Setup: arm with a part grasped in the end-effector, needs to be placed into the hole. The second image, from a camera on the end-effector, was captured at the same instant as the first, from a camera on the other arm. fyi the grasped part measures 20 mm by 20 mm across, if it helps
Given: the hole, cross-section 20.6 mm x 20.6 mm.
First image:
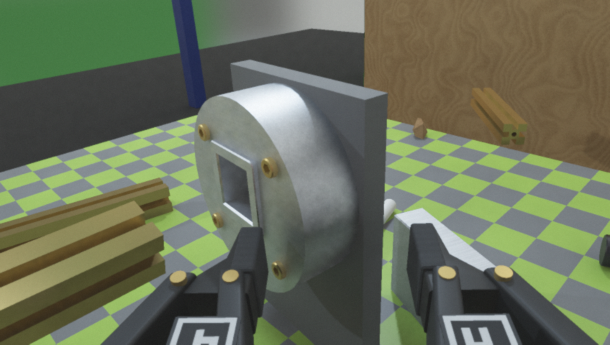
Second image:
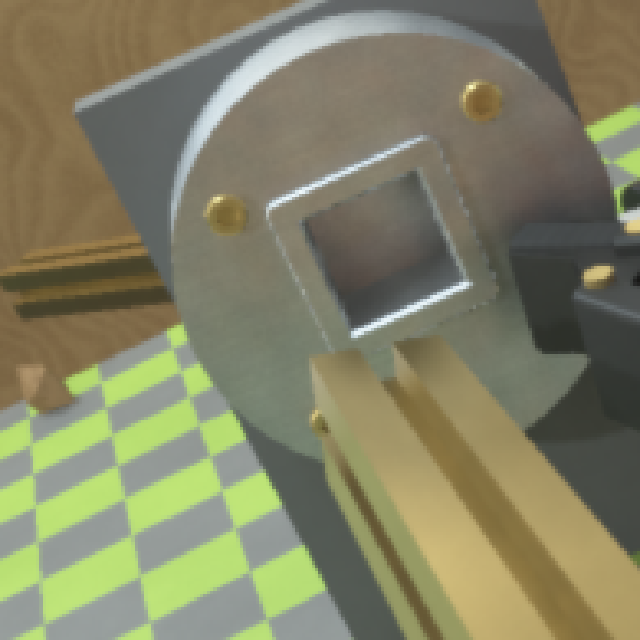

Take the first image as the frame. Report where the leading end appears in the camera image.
(150, 237)
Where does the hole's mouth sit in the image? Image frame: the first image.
(233, 188)
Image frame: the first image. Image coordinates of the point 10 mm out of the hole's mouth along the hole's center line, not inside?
(209, 197)
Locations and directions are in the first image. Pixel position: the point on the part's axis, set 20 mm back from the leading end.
(93, 263)
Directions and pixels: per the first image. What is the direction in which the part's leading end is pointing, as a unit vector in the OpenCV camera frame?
[0.72, -0.34, 0.61]
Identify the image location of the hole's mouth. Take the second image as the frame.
(385, 253)
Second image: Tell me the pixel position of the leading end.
(382, 407)
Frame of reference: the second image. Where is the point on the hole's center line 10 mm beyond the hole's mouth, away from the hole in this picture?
(392, 271)
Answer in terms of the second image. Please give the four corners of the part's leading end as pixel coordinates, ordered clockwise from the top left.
(308, 356), (439, 334), (452, 456), (326, 480)
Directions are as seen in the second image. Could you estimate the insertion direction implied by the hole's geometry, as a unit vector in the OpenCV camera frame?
[-0.20, -0.43, 0.88]
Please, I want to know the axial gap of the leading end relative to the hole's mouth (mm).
30.2
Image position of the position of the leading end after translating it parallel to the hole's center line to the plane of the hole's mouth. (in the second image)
(361, 342)
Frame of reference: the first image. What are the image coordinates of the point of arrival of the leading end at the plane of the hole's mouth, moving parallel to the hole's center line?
(224, 207)
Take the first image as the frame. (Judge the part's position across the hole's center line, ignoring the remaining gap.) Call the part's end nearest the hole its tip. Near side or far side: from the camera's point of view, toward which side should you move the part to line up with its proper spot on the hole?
Near side
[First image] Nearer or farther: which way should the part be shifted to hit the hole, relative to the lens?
Nearer
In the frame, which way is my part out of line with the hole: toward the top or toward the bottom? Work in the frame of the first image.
bottom
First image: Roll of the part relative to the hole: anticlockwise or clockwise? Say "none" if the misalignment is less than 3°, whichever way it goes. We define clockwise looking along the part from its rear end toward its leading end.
clockwise
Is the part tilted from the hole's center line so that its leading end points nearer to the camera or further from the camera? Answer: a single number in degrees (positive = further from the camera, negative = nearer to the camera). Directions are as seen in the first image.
4.9
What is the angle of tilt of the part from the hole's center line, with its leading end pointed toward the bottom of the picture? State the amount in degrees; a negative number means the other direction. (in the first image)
-3.2
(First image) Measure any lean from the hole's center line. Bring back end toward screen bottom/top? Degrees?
Toward screen top, 3.2°
